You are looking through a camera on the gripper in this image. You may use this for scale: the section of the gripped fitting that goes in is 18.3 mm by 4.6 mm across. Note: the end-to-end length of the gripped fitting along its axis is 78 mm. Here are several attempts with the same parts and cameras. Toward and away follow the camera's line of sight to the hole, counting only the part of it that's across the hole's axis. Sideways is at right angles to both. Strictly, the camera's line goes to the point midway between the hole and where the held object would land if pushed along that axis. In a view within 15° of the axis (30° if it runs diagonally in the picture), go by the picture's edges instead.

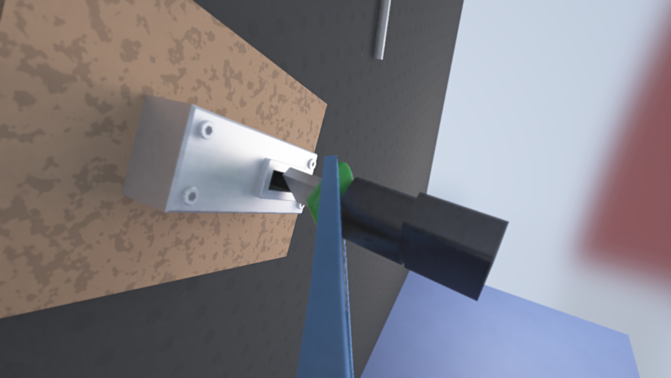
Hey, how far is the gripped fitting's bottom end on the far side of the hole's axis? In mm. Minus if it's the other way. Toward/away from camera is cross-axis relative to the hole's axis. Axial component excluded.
+1

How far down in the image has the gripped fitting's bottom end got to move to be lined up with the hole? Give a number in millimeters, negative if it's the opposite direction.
0

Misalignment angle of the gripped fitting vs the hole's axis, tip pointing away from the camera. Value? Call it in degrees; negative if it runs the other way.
+4.2
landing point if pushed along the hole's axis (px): (286, 182)
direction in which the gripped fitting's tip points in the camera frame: [-0.83, -0.32, 0.46]

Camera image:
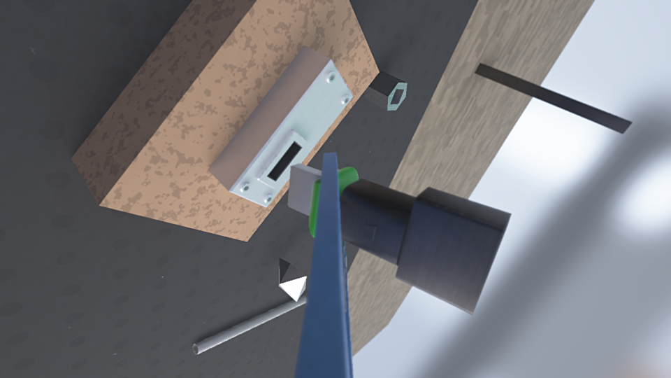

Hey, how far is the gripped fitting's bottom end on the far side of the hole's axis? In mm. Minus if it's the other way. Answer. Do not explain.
-16
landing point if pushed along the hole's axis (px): (259, 156)
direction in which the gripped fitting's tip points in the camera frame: [-0.83, -0.32, 0.46]

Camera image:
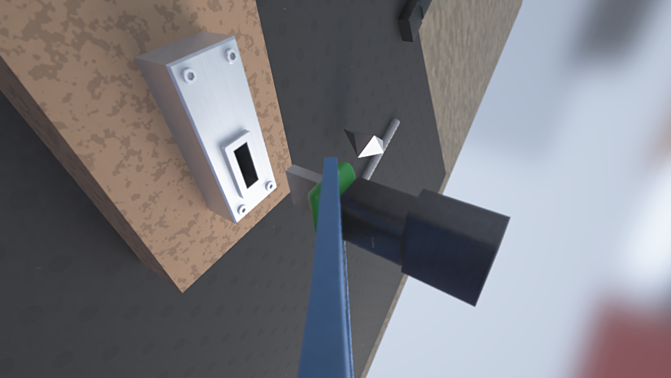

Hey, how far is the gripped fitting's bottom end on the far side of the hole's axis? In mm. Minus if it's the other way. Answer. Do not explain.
0

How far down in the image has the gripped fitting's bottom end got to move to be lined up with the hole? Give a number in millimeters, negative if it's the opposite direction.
0

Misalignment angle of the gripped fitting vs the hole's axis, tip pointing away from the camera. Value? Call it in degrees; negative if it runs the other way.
0.0
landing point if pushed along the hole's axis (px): (246, 166)
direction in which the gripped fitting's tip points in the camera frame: [-0.83, -0.32, 0.46]

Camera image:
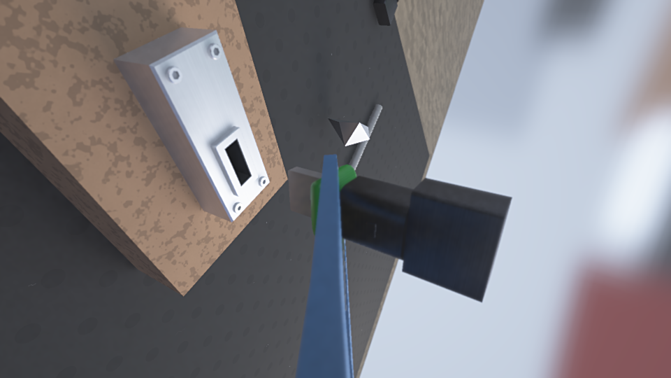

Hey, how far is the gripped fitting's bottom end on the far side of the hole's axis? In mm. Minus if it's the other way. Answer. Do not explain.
+2

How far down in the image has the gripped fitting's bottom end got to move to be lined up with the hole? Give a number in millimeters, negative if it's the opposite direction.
-3

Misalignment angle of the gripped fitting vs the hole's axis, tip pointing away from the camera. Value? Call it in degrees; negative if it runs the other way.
+5.0
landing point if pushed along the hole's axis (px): (240, 171)
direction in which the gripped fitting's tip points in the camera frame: [-0.84, -0.24, 0.49]

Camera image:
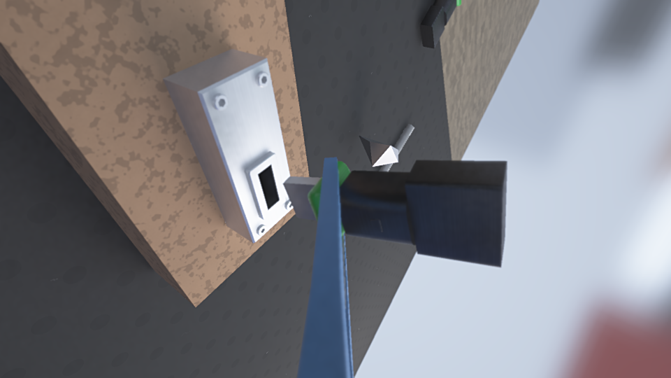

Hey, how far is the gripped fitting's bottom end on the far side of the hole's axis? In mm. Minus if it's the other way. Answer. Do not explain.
-1

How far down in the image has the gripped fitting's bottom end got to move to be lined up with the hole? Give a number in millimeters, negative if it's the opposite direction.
+1

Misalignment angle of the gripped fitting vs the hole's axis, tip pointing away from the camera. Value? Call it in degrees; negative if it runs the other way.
+7.0
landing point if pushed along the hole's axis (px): (268, 185)
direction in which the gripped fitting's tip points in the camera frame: [-0.85, -0.06, 0.51]

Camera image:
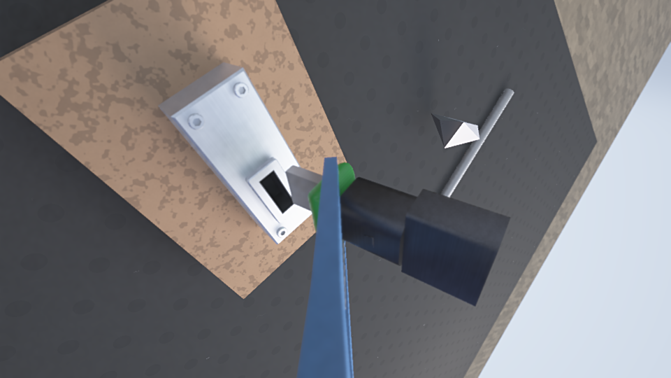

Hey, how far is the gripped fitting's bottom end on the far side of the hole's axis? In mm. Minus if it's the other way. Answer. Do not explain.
-4

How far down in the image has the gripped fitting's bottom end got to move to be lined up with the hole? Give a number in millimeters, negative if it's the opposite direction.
+6

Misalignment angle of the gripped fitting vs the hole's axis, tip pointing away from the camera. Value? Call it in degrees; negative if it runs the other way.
-15.1
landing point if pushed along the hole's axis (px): (280, 176)
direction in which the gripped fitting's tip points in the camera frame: [-0.83, -0.32, 0.46]

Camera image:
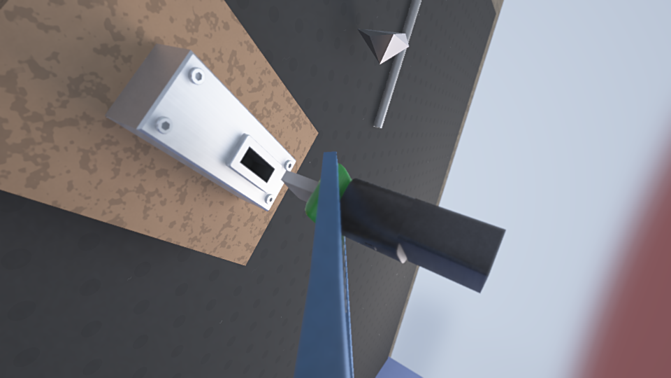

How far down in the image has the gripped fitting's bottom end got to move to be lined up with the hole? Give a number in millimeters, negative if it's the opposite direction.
-2

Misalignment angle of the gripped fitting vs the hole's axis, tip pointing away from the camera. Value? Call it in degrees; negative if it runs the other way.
0.0
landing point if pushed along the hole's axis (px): (257, 170)
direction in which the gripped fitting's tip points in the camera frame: [-0.83, -0.32, 0.46]

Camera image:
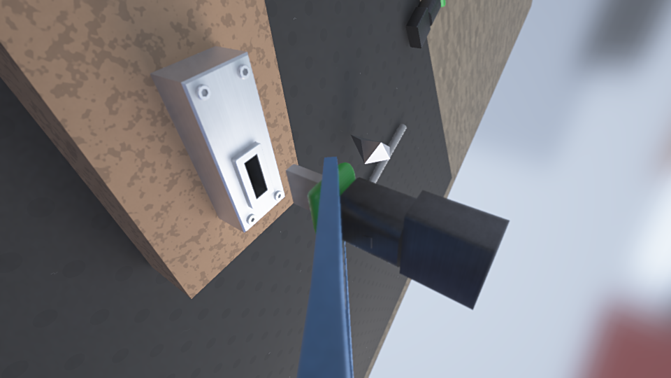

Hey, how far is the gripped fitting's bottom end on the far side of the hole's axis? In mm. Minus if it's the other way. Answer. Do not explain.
-5

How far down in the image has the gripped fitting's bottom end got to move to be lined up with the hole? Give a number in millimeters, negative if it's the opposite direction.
+4

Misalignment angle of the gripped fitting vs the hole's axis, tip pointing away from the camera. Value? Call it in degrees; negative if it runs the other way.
-0.2
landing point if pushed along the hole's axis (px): (253, 167)
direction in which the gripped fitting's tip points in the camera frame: [-0.81, -0.33, 0.47]
